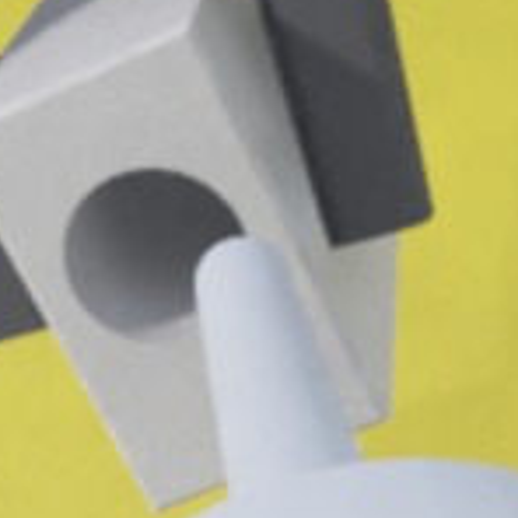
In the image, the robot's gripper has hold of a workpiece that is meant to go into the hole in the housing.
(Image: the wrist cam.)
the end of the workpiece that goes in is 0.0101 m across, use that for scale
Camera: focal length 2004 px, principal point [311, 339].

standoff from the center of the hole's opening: 15.4 mm
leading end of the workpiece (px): [242, 281]
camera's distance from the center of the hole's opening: 18.7 cm
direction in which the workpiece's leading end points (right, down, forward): [-0.14, -0.41, 0.90]
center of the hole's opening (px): [156, 257]
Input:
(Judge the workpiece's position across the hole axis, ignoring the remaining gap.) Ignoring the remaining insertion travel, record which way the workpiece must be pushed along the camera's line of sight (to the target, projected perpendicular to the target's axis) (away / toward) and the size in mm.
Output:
Away, 6.5 mm
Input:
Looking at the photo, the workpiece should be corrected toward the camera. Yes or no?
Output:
No
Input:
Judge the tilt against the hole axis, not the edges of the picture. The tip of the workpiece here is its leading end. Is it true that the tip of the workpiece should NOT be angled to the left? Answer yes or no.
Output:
yes
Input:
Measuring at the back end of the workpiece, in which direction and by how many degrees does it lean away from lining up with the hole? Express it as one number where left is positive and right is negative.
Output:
-11°
